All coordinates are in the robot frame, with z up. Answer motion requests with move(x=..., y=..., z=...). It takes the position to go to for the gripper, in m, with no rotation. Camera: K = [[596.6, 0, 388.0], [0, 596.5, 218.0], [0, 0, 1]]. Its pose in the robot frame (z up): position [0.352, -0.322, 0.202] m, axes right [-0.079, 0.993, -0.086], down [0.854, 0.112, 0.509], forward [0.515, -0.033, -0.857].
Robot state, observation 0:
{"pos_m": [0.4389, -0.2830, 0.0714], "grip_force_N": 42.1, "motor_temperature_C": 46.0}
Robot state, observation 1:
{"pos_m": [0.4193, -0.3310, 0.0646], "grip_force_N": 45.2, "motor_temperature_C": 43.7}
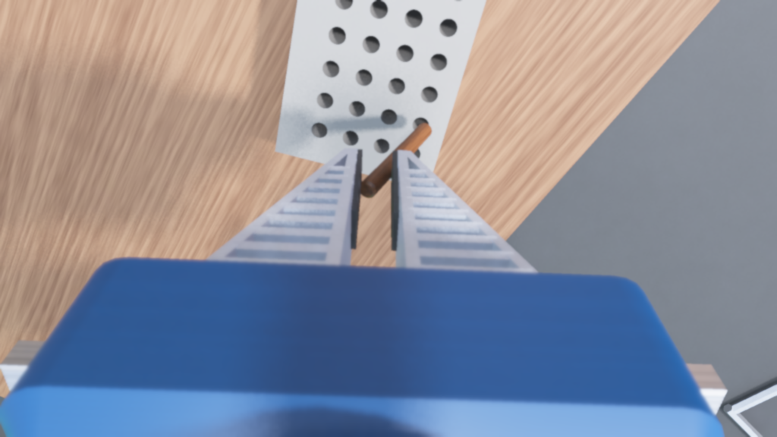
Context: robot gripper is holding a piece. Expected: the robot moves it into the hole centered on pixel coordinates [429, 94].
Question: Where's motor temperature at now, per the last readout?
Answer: 43.7 C
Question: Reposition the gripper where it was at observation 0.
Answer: move(x=0.4389, y=-0.2830, z=0.0714)
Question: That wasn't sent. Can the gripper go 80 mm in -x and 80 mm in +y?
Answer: move(x=0.3393, y=-0.2510, z=0.0646)
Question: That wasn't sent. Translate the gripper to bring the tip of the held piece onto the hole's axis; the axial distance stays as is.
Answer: move(x=0.4115, y=-0.3309, z=0.0646)
